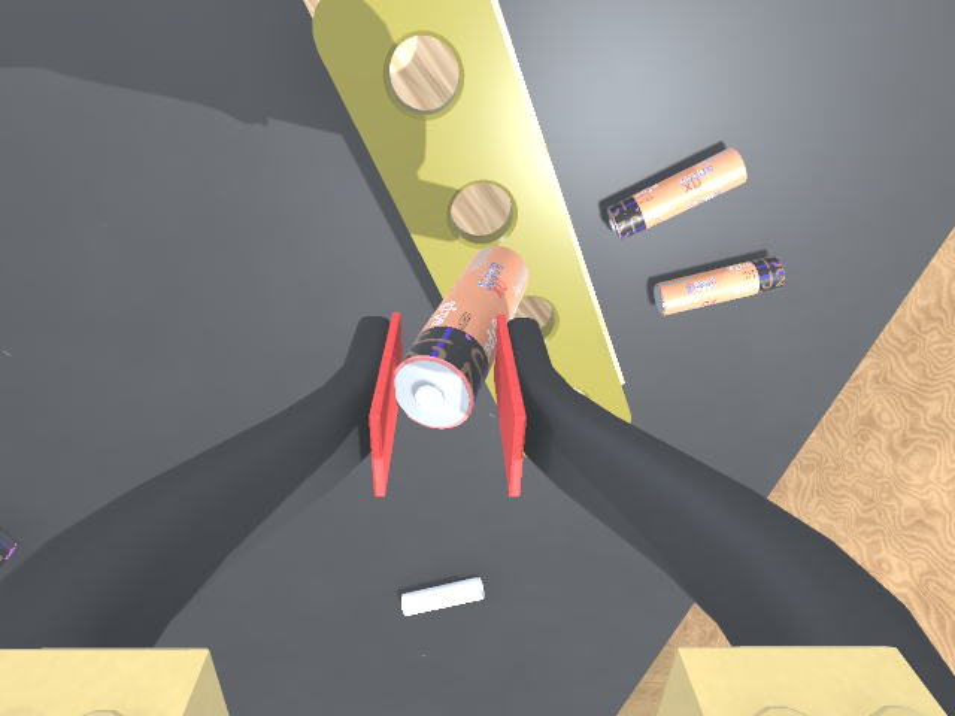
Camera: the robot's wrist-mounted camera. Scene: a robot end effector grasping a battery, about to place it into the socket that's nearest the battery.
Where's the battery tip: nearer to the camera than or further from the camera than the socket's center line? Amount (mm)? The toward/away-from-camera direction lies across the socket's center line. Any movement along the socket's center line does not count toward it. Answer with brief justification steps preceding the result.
Leading end at (498, 274), socket at (482, 215)
Gap along the axis ≈ 28.4 mm
Pushed straight in, it lands at (489, 230)
Its miss has a component of 16.2 px further from the camera
Scale that way ≈ 3.5 px/mm
Offset = 16.2 / 3.5 = 4.6 mm
Answer: Further, 4.6 mm

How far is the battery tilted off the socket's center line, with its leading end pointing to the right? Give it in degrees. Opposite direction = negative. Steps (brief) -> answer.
Leading end at (498, 274)
50 mm back along its center line: (430, 394)
If it were straight, that would be at (527, 407)
The difference has a component of 91.8 px to the left
At about 6.2 px/mm, that's 91.8 / 6.2 = 14.8 mm
Its tail end leans asin(14.8 / 50) = 17° that way, so its leading end points to the right
Answer: 17

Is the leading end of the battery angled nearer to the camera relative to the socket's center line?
No

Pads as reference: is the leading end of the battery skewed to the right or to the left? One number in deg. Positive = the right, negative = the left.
17

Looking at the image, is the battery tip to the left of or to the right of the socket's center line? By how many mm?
Right, 1.1 mm

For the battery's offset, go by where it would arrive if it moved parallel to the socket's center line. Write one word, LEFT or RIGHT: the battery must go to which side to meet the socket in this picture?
LEFT

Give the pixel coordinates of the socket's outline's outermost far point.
(488, 244)

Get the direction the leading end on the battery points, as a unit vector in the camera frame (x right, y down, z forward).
[0.27, -0.51, 0.82]
